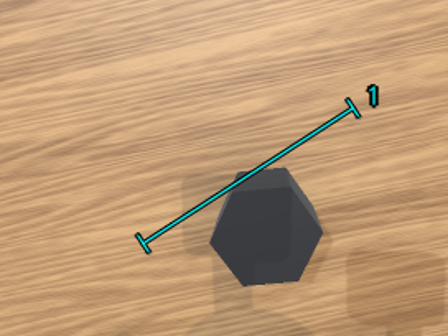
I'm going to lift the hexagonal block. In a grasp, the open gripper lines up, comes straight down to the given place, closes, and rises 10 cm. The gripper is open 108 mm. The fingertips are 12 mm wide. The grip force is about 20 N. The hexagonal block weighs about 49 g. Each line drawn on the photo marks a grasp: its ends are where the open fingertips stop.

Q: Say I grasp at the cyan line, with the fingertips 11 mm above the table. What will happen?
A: It slips out as the fingers close.
